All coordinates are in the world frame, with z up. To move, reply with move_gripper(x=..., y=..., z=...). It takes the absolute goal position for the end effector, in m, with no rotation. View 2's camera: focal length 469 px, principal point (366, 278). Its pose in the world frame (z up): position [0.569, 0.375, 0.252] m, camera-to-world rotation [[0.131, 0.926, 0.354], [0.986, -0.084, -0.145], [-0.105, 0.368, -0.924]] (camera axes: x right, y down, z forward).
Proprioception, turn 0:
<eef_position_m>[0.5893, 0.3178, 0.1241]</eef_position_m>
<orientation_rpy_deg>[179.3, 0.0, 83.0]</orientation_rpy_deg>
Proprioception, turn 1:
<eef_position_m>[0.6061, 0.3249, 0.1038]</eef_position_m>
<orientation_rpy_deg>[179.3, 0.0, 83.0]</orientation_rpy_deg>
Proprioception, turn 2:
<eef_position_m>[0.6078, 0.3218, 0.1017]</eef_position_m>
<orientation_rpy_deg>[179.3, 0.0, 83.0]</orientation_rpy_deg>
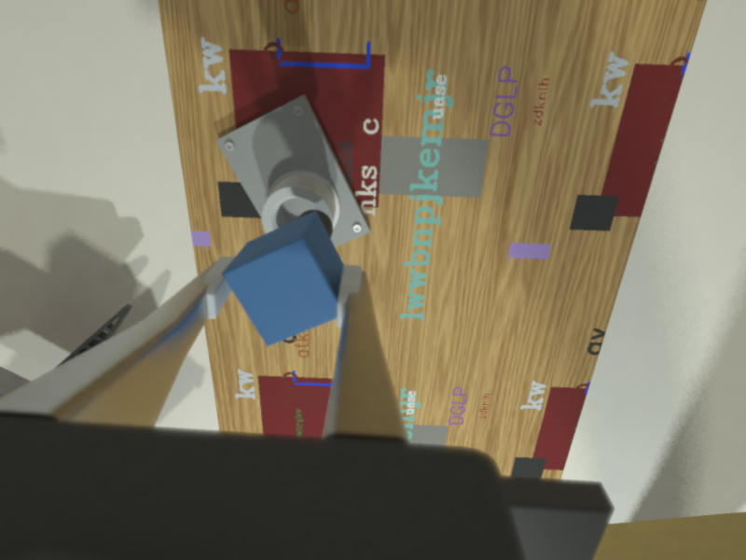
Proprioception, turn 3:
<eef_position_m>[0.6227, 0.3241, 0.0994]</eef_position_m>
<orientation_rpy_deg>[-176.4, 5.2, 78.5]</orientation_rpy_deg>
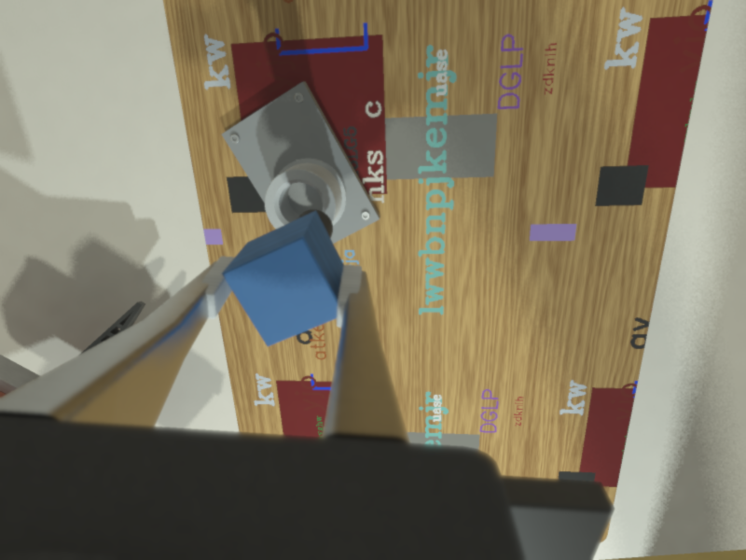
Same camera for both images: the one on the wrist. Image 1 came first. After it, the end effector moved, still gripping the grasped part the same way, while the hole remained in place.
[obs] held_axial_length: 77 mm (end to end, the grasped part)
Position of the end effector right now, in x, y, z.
[0.6227, 0.3241, 0.0994]
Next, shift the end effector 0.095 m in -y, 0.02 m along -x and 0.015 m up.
move_gripper(x=0.6027, y=0.2291, z=0.1144)
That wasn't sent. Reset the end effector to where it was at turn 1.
move_gripper(x=0.6061, y=0.3249, z=0.1038)
